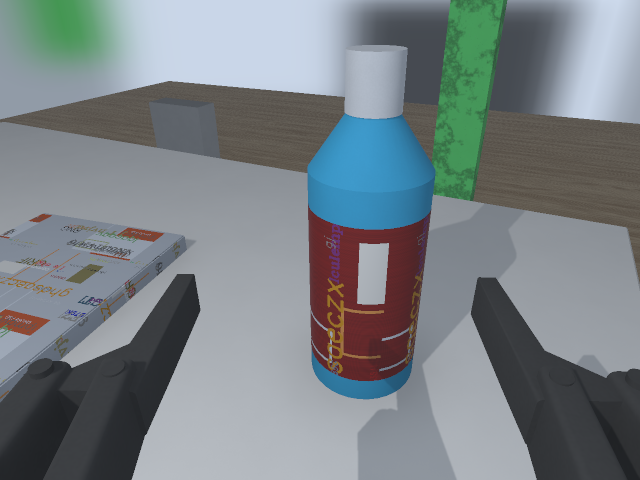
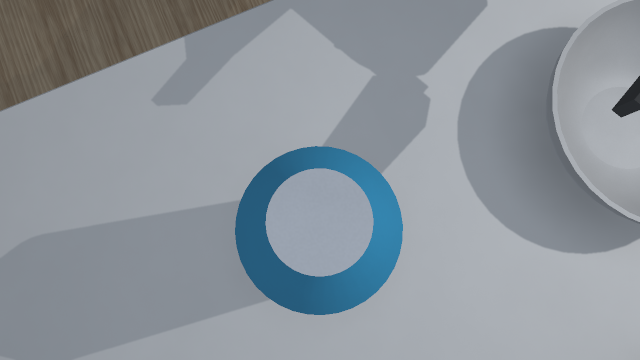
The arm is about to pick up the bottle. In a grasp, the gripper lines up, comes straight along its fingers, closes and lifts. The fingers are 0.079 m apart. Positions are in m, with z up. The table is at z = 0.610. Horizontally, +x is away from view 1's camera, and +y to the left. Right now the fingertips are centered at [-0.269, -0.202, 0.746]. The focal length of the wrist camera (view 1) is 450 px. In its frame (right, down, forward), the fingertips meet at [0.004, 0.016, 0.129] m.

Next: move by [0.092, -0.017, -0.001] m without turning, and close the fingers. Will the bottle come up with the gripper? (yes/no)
no

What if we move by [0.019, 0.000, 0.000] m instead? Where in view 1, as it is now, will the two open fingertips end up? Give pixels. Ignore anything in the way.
[211, 258] and [455, 260]

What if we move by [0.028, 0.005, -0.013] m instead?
[206, 278] and [429, 280]

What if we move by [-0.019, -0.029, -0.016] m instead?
[295, 382] and [594, 388]

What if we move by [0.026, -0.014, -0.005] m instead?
[259, 258] and [491, 261]

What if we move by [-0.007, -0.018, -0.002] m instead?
[259, 312] and [547, 316]

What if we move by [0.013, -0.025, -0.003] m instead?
[289, 276] and [541, 279]
